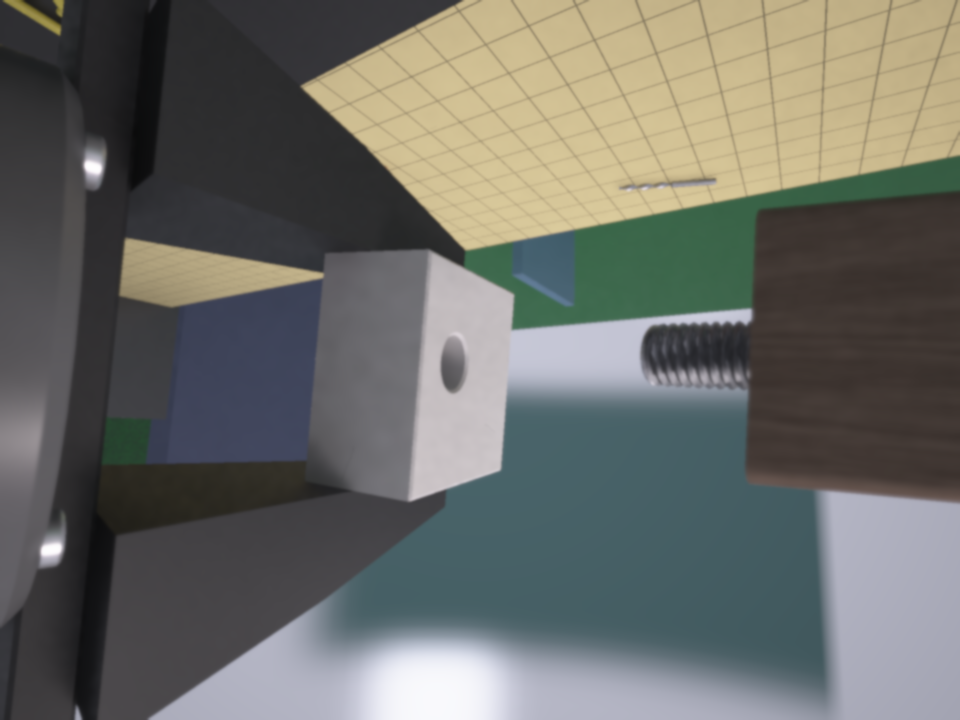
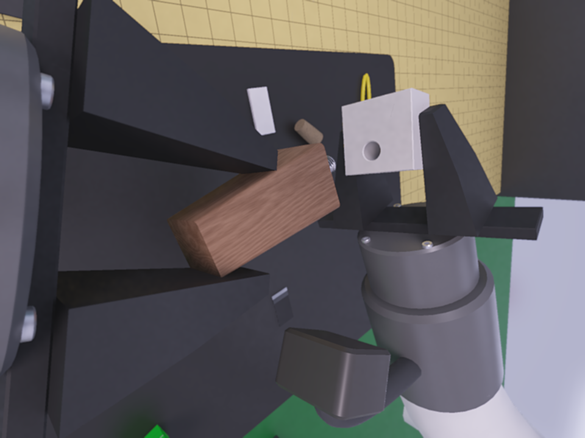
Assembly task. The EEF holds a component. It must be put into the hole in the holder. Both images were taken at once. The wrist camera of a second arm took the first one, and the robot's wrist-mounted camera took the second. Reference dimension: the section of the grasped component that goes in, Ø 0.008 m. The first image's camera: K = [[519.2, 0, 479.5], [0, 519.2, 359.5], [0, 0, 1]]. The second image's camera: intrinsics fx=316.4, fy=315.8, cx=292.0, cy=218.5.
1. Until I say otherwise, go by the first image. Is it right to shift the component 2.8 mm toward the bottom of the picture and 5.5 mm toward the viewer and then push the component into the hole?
Not yet. That move goes the wrong way. Swing the component's back end 20° away from the viewer, pivoting on its tip. Shift the component 2.8 mm toward the bottom of the picture and 5.5 mm away from the viewer. Then push it straight in.
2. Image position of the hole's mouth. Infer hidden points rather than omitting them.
x=455, y=362
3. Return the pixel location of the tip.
x=653, y=354
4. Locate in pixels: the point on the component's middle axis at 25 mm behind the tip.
x=908, y=356
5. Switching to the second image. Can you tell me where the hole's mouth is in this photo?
x=371, y=151
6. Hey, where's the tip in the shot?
x=328, y=164
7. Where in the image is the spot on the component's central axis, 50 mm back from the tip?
x=239, y=219
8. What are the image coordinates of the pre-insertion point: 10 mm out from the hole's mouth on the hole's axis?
x=360, y=150
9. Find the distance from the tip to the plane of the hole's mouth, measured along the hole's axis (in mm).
30.8 mm
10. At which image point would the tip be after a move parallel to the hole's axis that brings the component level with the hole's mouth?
x=367, y=163
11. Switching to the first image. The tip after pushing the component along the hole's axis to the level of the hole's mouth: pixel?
x=439, y=344
